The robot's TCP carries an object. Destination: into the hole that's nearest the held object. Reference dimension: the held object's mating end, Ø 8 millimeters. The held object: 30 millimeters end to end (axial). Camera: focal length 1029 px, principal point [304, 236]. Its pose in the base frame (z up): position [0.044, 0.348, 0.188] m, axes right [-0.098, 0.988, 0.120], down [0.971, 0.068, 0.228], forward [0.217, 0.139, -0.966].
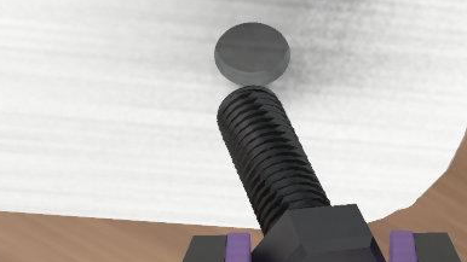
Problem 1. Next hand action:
Swing the object's tail end 14° to the left, pivoting on its leading end. Shift the object 0.7 mm to the right and 4.9 mm toward the viewer. Then guide it straight in.

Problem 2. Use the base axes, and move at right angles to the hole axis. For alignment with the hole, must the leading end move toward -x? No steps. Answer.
yes

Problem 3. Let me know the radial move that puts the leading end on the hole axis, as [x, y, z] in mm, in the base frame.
[-4.3, 0.0, 2.5]

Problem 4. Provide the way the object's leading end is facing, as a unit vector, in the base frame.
[-0.46, -0.25, -0.85]

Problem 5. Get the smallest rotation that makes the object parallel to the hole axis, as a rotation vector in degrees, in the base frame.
[12, 1, -7]
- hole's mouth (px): [252, 55]
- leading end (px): [248, 111]
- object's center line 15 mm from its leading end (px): [284, 192]
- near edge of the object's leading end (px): [247, 84]
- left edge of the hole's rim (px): [214, 56]
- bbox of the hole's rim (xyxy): [214, 22, 290, 87]
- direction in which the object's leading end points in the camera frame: [-0.30, -0.66, 0.69]
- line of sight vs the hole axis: 33°
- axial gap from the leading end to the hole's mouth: 4.3 mm
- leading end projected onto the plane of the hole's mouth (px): [247, 90]
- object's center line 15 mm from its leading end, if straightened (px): [250, 194]
